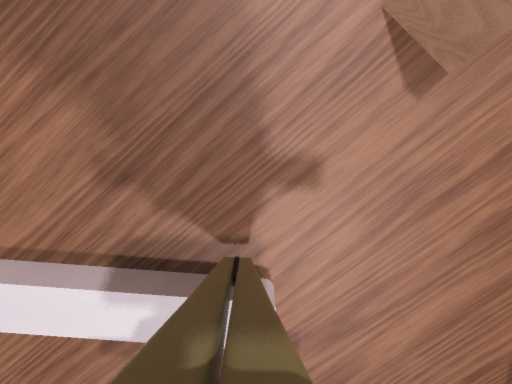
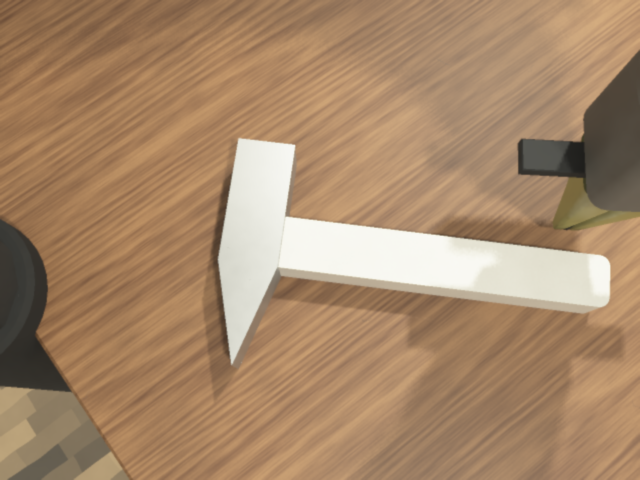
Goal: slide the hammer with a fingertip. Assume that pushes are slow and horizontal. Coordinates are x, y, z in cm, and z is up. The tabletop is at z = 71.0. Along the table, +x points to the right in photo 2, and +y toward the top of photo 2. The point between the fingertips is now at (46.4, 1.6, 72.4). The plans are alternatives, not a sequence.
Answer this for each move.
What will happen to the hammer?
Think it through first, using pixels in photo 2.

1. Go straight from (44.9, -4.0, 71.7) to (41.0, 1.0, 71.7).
Center of mass: (272, 237)
Path: (542, 331) to (462, 240)
Looking along the push, its line passes 8.0 cm right of the center of mass.
Pushing on the right turns it counterclockwise.
Answer: It slides, and turns counterclockwise by about 20° (seen from above).

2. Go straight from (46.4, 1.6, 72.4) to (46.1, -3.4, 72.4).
Center of mass: (272, 237)
Path: (565, 225) to (568, 319)
Looking along the push, its line passes 15.5 cm left of the center of mass.
Pushing on the left turns it clockwise.
Answer: It slides, and turns clockwise by about 15° (seen from above).

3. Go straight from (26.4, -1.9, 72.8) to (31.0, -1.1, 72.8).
Center of mass: (272, 237)
Path: (185, 288) to (274, 273)
Looking along the push, its line passes 2.1 cm right of the center of mass.
Pushing on the right turns it counterclockwise.
Answer: It slides, and turns counterclockwise by about 30° (seen from above).

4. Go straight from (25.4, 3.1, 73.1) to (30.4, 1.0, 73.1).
Center of mass: (272, 237)
Path: (169, 194) to (263, 232)
Looking along the push, its line passes 0.1 cm right of the center of mass.
That leaves almost no lever to turn it.
Answer: It slides along with almost no turn.

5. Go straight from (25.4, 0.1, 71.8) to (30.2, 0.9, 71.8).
Center of mass: (272, 237)
Path: (171, 254) to (262, 240)
Looking along the push, its line passes 0.1 cm left of the center of mass.
That leaves almost no lever to turn it.
Answer: It slides along with almost no turn.

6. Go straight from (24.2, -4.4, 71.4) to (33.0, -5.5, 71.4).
Center of mass: (272, 237)
Path: (145, 341) to (314, 362)
Looking along the push, its line passes 6.1 cm right of the center of mass.
Pushing on the right turns it counterclockwise.
Answer: It slides, and turns counterclockwise by about 35° (seen from above).
